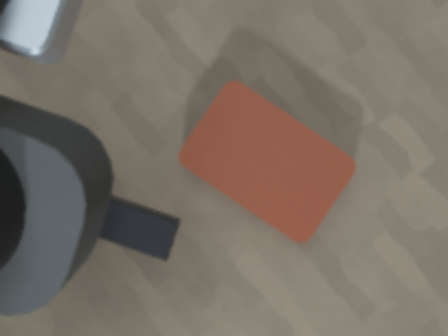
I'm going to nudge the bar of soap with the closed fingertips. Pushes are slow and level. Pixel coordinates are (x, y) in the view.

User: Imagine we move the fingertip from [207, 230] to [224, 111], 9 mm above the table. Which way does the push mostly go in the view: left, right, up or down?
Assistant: up

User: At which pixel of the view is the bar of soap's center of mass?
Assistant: [267, 162]

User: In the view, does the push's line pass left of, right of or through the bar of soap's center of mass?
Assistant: Left of it

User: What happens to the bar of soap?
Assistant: It slides, and turns clockwise by about 40° (seen from above).
